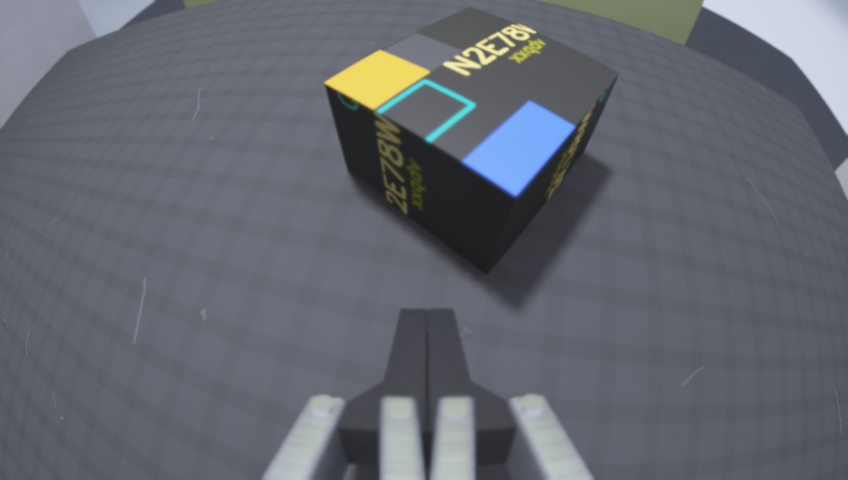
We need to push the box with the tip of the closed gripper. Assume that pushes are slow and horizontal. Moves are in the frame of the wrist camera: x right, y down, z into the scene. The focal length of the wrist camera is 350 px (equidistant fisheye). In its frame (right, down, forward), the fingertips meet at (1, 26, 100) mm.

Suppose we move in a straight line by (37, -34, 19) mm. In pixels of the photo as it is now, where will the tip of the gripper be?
(531, 215)

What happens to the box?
It slides, and turns counterclockwise by about 25° (seen from above).
